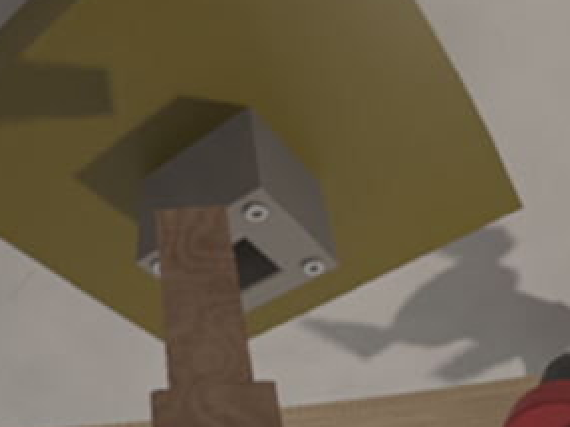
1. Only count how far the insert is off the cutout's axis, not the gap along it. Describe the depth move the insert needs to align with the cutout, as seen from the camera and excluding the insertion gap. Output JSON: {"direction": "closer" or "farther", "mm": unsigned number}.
{"direction": "farther", "mm": 31.9}

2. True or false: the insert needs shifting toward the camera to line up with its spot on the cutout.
False

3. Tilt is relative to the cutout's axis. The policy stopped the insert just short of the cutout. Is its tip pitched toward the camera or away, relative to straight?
Its tip is pitched toward the camera.

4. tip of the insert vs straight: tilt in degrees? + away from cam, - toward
-3°

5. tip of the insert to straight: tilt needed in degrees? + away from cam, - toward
+3°

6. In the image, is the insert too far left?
Yes

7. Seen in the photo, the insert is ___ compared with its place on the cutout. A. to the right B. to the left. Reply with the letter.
B

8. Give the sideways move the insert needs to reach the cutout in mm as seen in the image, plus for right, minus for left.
+11.7 mm

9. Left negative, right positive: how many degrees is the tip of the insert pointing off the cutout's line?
-4°

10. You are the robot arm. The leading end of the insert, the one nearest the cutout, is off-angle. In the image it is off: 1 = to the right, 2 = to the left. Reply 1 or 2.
2

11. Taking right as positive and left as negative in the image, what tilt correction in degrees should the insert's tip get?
4°
